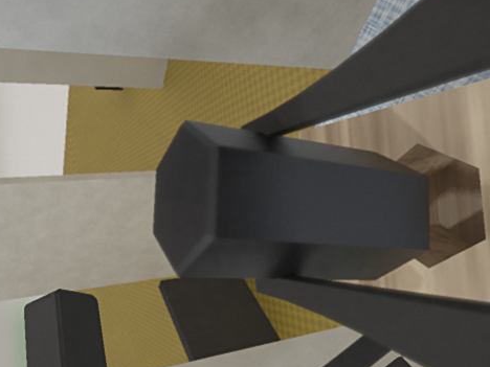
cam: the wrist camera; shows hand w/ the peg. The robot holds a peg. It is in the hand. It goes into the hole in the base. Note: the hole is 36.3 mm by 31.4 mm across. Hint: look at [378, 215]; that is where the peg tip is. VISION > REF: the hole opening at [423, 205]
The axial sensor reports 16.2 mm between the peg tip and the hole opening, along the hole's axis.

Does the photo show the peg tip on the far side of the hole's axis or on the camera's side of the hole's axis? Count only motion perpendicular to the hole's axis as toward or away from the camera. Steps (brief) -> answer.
Leading end at [378, 215], hole at [423, 205]
Gap along the axis ≈ 16.2 mm
Pushed straight in, it lands at [418, 211]
Its miss has a component of 5.1 px away from the camera
Scale that way ≈ 3.28 px/mm
Offset = 5.1 / 3.28 = 1.6 mm
Answer: Far side
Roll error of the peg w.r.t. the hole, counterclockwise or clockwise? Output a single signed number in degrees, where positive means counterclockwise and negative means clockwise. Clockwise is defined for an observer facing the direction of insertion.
+1
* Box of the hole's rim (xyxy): [374, 145, 485, 265]
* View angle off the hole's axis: 36 deg
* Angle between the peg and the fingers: 90 deg
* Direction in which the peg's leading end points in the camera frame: [0.93, 0.09, 0.36]
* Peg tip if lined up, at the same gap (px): [382, 209]
